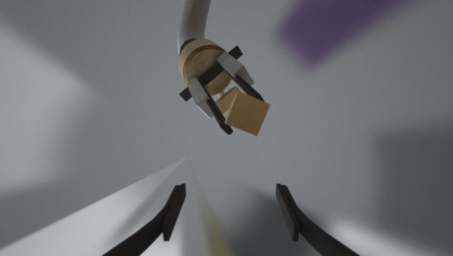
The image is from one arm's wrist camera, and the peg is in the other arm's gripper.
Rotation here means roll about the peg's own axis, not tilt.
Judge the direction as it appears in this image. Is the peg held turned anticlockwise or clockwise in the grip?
anticlockwise
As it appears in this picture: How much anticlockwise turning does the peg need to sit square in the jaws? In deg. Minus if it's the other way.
-29
